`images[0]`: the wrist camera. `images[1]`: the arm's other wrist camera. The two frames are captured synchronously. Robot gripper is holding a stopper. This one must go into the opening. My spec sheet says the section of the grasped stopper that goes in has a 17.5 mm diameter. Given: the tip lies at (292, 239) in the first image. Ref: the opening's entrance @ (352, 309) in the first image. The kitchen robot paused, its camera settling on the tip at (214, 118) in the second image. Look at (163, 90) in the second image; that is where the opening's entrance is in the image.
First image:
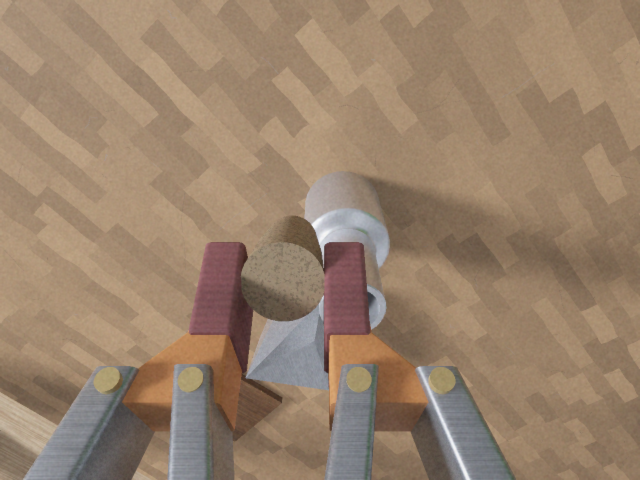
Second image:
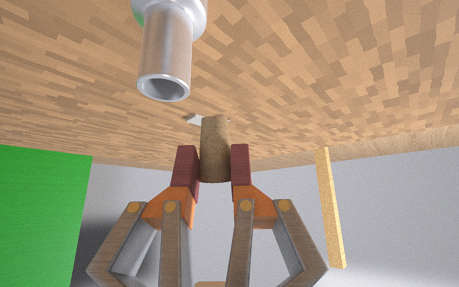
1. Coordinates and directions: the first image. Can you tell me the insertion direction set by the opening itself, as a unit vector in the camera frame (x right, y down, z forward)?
[0.00, -0.50, 0.87]

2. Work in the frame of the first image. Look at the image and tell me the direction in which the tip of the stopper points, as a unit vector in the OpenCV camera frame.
[0.00, -0.27, 0.96]

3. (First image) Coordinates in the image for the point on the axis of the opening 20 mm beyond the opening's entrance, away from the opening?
(357, 353)

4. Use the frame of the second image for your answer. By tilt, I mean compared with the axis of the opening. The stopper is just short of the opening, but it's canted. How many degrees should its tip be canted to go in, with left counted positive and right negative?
-3°

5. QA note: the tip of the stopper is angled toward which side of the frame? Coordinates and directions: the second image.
Left

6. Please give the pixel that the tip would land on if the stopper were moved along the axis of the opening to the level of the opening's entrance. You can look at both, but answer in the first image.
(292, 236)

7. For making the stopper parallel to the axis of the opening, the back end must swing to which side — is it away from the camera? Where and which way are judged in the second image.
no

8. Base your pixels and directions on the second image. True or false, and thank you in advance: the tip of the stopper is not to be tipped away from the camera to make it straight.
False

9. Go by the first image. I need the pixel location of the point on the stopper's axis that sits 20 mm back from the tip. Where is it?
(287, 261)

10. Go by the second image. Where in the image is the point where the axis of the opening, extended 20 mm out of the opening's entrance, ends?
(160, 133)

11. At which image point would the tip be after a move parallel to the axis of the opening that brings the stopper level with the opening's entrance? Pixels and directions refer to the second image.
(214, 115)

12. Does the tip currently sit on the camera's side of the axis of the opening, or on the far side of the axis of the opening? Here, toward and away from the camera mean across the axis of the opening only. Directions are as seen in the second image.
far side

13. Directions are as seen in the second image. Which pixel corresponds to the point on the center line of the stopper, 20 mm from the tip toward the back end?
(215, 153)

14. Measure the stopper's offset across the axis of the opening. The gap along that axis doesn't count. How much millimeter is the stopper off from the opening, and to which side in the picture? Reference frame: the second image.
25 mm to the right

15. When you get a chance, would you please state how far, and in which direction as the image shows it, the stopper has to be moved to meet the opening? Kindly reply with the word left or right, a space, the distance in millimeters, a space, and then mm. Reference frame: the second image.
left 25 mm
